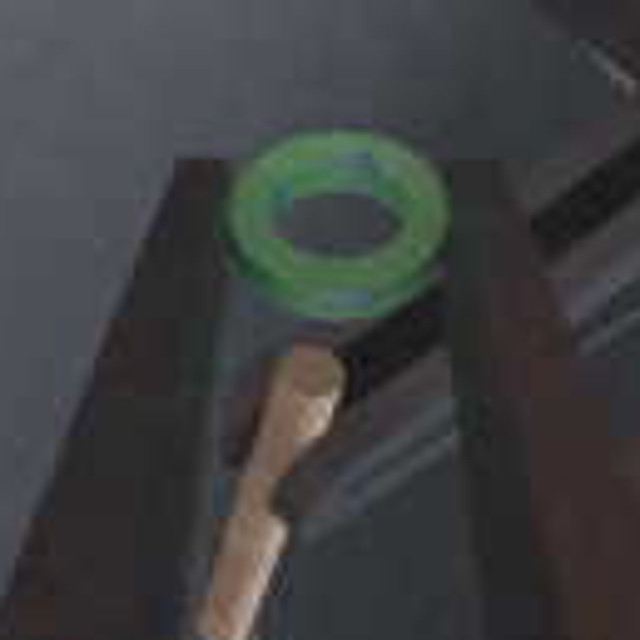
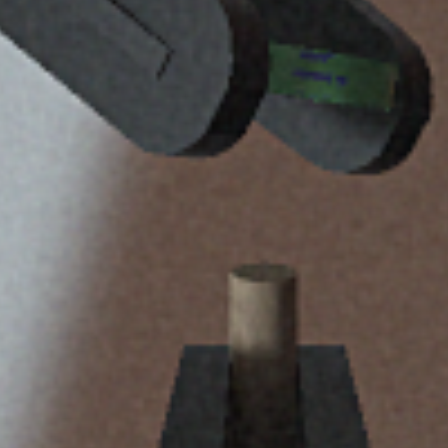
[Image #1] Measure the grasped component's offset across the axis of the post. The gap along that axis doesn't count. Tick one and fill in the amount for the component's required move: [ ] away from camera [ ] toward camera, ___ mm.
Toward camera, 1.8 mm

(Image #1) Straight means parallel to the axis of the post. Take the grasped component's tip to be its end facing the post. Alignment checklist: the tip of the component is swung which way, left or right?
right

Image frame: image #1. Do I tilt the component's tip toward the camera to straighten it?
Yes.

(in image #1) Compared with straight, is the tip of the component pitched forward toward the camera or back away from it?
The tip is pitched back away from the camera.

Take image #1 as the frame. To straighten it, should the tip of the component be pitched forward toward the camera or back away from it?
The tip should be pitched forward toward the camera.

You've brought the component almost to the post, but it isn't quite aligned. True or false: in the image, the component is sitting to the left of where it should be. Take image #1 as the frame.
True
